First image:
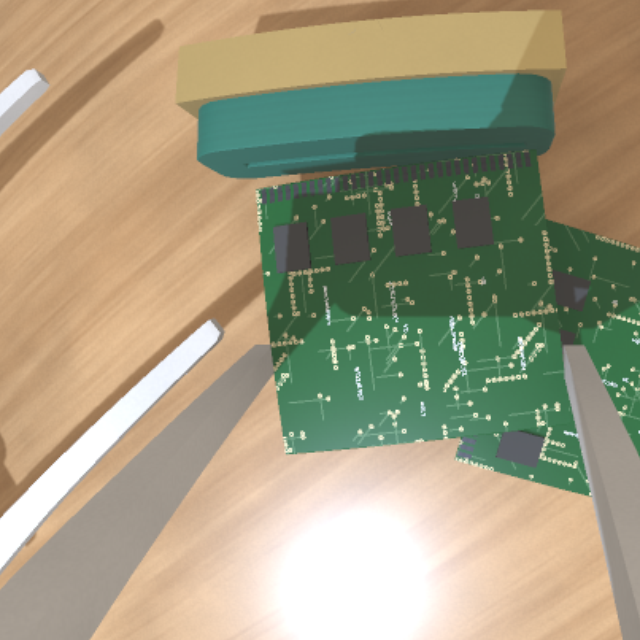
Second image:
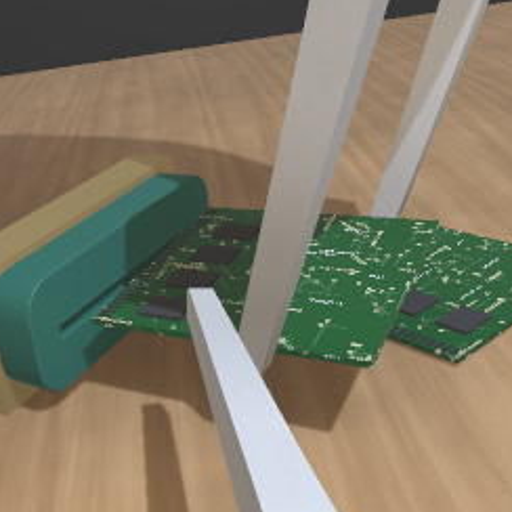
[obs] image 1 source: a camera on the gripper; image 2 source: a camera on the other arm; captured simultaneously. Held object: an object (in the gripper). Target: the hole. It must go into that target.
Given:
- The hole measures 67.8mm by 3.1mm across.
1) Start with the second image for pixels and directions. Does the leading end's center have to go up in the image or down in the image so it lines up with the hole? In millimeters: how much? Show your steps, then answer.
Leading end at [157, 258], hole at [139, 271]
Gap along the axis ≈ 4.6 mm
Pushed straight in, it lands at [143, 256]
Its miss has a component of 15.3 px up in the image
Scale that way ≈ 3.77 px/mm
Offset = 15.3 / 3.77 = 4.1 mm
Answer: down, 4.1 mm
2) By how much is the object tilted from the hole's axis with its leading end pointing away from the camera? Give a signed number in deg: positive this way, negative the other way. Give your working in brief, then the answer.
If it were straight, the object would be seen about 59° from end-on
It's seen about 62° from end-on
Its rear end leans 62 - 59 = 3° away from the camera, so its leading end points toward the camera
Answer: -3
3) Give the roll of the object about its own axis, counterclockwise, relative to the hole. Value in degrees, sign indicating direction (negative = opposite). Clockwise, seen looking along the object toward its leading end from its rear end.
1
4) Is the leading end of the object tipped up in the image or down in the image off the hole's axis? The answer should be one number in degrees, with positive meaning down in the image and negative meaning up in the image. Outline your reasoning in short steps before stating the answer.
Leading end at [157, 258]
50 mm back along its center line: [351, 278]
If it were straight, that would be at [346, 285]
The difference has a component of 7.6 px up in the image
At about 4.41 px/mm, that's 7.6 / 4.41 = 1.7 mm
Its rear end leans asin(1.7 / 50) = 2° that way, so its leading end points down in the image
Answer: 2
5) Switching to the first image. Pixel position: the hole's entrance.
[381, 152]
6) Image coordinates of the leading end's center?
[392, 167]
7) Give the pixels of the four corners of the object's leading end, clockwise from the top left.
[260, 188], [530, 149], [530, 151], [262, 189]
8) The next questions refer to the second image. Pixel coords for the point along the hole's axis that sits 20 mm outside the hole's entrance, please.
[205, 281]
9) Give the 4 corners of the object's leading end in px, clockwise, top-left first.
[94, 315], [207, 208], [207, 213], [95, 321]
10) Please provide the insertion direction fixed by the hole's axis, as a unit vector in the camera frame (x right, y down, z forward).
[-0.81, -0.12, 0.58]
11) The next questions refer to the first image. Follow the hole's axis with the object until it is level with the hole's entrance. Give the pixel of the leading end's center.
[391, 148]
